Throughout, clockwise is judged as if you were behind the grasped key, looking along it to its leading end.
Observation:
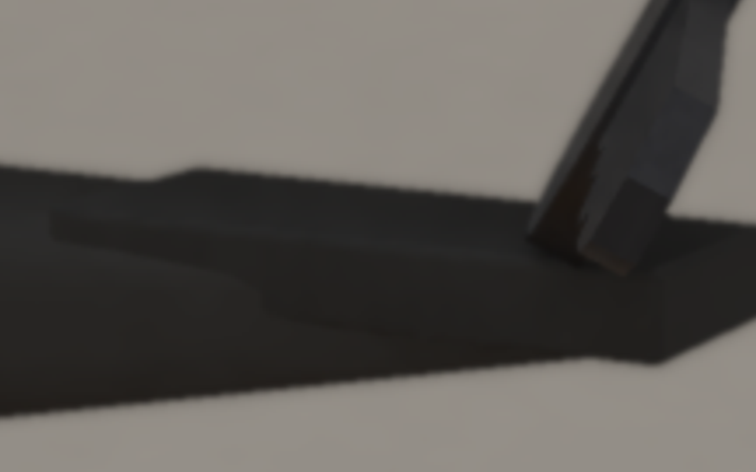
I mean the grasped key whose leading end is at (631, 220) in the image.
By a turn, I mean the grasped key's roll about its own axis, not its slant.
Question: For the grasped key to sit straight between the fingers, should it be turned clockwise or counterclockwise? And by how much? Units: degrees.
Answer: Clockwise, 30°

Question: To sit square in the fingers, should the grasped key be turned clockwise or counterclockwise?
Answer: Clockwise
